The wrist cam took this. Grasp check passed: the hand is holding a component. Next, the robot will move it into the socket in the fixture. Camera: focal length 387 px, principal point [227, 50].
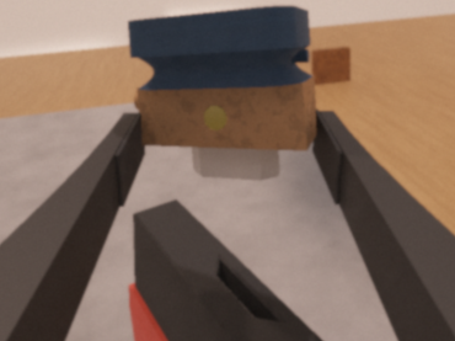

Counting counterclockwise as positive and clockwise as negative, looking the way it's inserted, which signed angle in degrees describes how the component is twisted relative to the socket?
34°
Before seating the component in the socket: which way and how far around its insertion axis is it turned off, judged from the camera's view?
counterclockwise 34°
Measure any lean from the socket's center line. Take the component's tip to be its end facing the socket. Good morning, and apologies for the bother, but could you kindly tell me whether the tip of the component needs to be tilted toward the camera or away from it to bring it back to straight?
Away
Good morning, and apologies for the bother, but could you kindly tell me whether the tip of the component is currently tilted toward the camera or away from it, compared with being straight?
Toward
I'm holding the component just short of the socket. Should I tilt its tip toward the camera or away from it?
Away from the camera.
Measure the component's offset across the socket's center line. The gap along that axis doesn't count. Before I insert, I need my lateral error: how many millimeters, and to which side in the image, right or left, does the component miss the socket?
4 mm, left
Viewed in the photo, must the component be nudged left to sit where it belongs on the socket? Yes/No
No
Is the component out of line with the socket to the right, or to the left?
left
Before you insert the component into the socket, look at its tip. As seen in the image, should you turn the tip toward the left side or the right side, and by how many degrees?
The left side, 5 degrees
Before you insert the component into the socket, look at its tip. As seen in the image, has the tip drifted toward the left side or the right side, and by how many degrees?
The right side, 5 degrees
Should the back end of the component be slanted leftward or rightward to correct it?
It should be slanted rightward.
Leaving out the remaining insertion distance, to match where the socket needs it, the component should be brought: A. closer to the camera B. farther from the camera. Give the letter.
A
